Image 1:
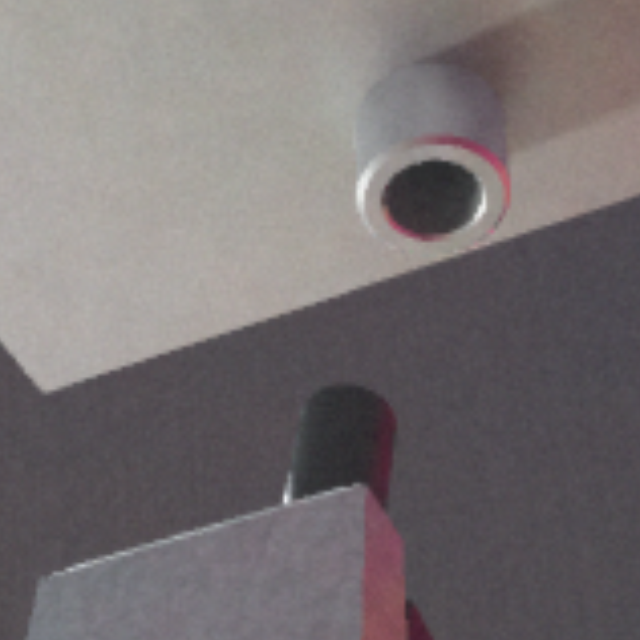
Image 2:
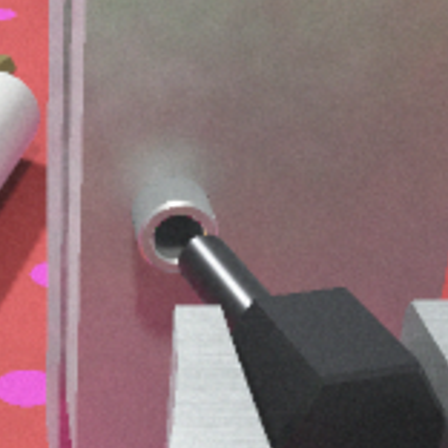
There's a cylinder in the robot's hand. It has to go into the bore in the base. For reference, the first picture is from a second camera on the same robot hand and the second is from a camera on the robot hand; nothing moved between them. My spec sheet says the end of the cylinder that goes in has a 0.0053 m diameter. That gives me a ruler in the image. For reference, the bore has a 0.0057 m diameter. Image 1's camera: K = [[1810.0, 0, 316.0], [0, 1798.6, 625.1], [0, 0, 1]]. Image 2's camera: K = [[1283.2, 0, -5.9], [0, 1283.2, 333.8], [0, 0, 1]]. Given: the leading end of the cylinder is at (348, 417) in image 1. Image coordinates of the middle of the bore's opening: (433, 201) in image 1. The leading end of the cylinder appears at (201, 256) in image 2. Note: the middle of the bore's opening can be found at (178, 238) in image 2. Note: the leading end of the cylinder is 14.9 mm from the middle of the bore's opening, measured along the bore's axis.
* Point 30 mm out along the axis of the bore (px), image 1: (457, 612)
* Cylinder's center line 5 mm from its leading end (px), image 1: (339, 474)
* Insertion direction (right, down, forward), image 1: [0.00, -0.81, 0.59]
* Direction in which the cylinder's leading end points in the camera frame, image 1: [0.11, -0.69, 0.72]
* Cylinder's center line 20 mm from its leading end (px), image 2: (284, 356)
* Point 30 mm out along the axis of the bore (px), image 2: (224, 388)
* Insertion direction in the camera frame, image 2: [-0.02, -0.52, 0.85]
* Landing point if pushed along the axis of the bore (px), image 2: (180, 192)
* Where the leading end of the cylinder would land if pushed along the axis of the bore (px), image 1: (346, 233)

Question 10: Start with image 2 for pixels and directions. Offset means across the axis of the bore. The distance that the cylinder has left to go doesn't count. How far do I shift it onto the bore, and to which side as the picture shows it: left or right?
1.7 mm to the left

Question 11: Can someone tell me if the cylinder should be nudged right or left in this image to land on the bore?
It should be nudged left.

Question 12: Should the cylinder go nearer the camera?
No

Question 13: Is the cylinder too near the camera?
Yes

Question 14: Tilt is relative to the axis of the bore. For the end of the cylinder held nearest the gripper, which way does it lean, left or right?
right

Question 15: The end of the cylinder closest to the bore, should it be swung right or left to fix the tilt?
It should be swung right.
